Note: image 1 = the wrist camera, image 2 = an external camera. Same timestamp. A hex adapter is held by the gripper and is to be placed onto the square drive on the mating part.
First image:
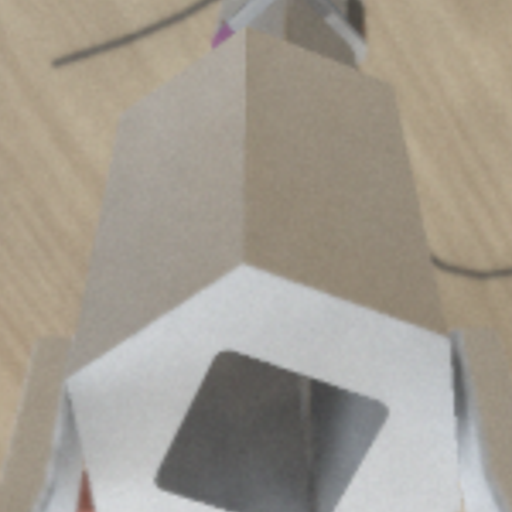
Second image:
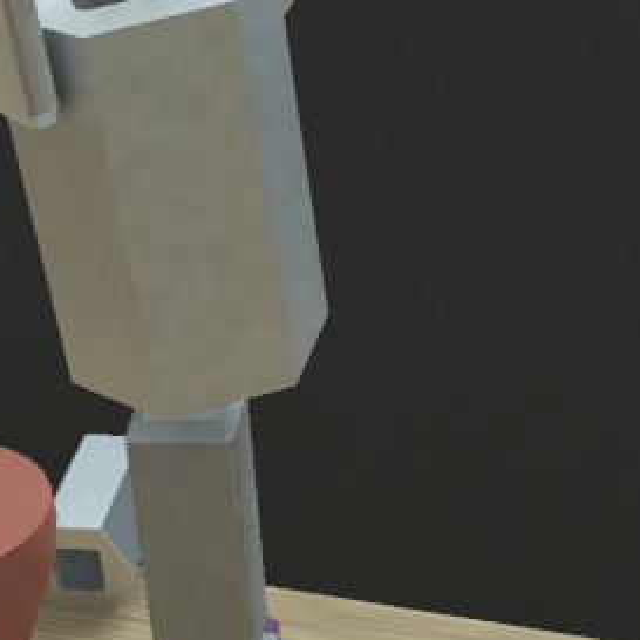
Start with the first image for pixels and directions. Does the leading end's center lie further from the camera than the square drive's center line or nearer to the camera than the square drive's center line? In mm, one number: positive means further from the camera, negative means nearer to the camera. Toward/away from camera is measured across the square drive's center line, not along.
-3.1

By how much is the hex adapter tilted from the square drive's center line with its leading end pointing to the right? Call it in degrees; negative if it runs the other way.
-3

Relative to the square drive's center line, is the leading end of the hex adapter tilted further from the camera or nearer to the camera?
nearer

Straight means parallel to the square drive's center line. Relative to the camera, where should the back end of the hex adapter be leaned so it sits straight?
Toward the camera

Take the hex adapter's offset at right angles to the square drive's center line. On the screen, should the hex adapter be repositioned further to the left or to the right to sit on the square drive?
It should be repositioned further to the right.

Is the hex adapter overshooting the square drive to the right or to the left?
left

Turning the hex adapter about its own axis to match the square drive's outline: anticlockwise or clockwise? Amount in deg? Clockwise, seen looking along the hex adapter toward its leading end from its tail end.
23° clockwise

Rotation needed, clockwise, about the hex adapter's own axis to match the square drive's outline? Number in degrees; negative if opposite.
23
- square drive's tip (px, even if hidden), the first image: (278, 166)
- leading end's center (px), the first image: (265, 167)
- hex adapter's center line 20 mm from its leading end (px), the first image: (267, 275)
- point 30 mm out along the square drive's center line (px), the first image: (263, 313)
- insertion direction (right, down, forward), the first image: [0.02, -0.41, 0.91]
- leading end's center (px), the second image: (201, 349)
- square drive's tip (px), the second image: (184, 399)
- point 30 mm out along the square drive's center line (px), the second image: (156, 156)
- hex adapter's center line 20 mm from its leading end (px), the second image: (169, 186)
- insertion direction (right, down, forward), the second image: [0.05, 0.77, 0.64]
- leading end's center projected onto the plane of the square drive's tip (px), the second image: (207, 406)
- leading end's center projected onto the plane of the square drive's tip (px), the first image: (269, 138)

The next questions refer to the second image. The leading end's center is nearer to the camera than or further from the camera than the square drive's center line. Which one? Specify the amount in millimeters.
2.1 mm nearer

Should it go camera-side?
No.
